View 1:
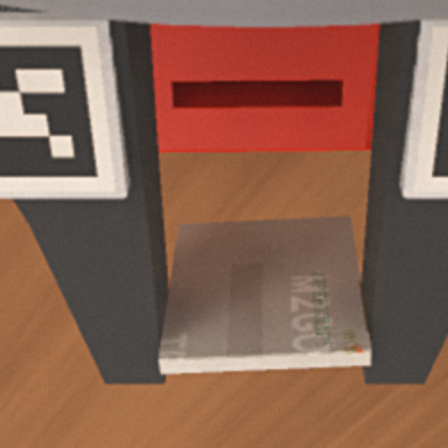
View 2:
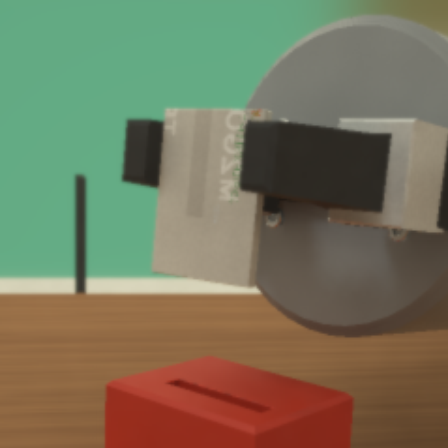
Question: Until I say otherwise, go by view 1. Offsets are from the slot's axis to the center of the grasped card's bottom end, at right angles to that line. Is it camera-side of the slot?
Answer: No.
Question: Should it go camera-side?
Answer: Yes.
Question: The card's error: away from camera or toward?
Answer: Away from the camera.
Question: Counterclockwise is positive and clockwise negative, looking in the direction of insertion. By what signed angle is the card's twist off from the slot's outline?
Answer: +3°
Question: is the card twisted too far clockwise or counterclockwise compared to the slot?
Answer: counterclockwise
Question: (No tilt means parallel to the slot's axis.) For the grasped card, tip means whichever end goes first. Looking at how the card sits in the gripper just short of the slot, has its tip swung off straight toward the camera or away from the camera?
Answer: Its tip has swung 6° away from the camera.
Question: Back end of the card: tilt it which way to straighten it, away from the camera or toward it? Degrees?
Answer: Away from the camera, 6°
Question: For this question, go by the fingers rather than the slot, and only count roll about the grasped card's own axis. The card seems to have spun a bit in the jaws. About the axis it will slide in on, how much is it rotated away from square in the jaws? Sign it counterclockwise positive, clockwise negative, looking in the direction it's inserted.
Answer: 3°
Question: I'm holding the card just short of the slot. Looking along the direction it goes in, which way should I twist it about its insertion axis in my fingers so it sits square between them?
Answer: Clockwise
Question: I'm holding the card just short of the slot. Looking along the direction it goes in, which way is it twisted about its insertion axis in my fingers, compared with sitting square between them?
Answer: Counterclockwise
